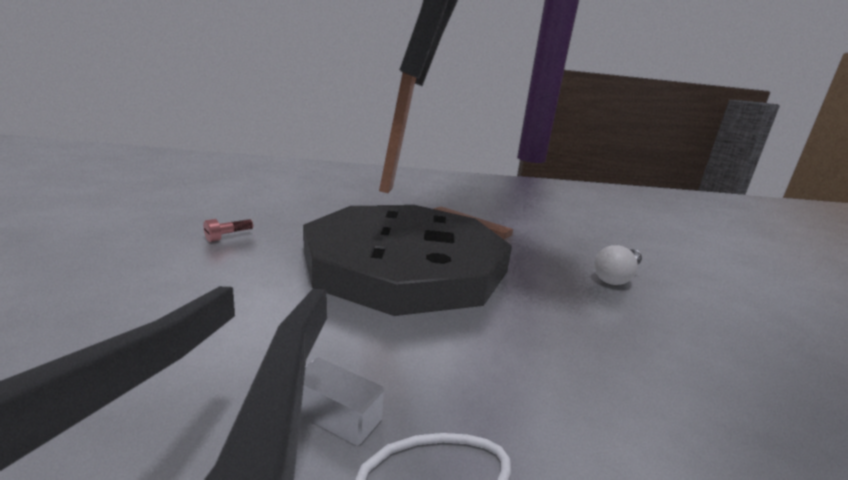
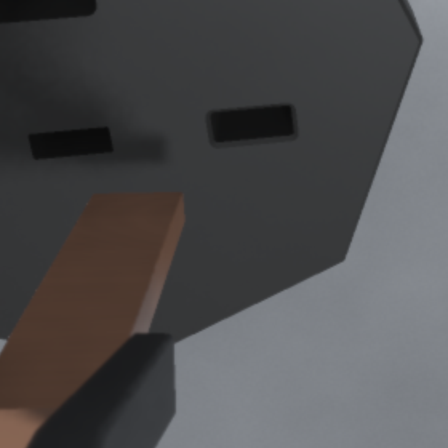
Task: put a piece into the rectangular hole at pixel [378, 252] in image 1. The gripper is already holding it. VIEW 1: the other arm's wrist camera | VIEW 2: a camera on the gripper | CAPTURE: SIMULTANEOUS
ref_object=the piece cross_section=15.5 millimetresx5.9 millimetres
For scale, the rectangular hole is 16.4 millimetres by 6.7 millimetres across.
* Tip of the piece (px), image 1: (386, 189)
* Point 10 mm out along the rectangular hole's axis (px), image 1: (378, 236)
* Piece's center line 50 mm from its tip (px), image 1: (403, 105)
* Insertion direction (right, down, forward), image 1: [-0.09, 0.92, 0.37]
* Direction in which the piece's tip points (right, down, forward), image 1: [-0.23, 0.91, 0.34]
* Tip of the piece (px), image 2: (139, 208)
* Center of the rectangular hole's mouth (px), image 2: (252, 125)
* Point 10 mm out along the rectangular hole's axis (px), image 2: (251, 145)
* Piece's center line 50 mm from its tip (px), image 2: (82, 332)
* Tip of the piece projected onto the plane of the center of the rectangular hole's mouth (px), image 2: (154, 133)
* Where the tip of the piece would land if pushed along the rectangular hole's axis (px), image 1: (383, 240)
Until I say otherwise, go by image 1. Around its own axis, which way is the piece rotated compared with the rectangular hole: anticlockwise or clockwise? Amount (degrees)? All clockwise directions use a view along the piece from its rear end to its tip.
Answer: Clockwise, 4°
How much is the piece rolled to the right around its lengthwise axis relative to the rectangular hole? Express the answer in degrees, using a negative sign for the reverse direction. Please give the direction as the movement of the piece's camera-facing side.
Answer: -4
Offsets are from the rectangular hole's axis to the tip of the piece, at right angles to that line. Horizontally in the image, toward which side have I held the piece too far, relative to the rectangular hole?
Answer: The right.
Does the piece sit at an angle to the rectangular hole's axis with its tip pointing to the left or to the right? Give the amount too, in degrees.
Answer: Left, 8°
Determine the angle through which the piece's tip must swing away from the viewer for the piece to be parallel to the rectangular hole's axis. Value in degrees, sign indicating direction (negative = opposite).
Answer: 1
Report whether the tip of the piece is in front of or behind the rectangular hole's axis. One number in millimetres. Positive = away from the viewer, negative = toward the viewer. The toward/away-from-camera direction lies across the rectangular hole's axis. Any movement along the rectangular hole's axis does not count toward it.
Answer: 19.3
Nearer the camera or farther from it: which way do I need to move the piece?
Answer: Nearer the camera.
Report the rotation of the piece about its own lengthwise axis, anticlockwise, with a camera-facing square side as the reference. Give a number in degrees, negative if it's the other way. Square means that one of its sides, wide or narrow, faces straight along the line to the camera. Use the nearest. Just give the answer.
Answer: -9
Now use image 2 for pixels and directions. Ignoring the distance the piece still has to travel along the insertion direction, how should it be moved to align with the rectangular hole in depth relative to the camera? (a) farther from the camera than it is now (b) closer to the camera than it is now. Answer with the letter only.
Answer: b
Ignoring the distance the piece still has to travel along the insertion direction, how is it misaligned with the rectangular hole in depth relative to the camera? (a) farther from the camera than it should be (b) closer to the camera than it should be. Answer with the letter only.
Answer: a
